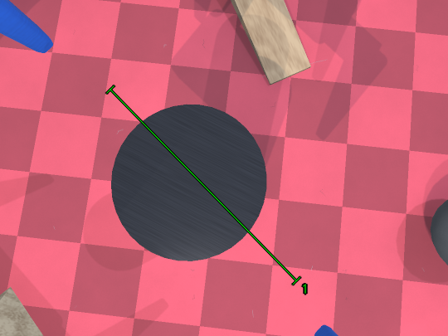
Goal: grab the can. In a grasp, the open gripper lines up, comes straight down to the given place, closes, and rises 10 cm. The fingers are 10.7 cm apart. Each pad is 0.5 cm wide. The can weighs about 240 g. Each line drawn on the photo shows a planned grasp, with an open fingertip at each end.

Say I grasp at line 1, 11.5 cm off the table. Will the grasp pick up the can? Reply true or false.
true
